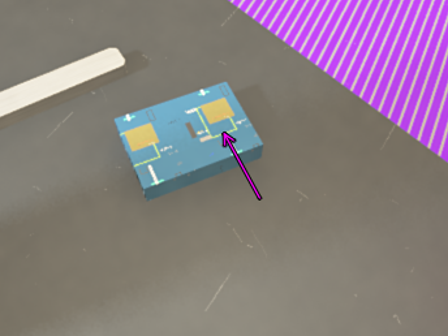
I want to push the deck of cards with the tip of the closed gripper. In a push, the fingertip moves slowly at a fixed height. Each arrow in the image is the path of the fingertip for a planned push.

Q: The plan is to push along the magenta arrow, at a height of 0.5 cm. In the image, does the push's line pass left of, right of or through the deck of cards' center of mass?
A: Right of it

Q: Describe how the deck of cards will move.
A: It slides, and turns counterclockwise by about 25° (seen from above).
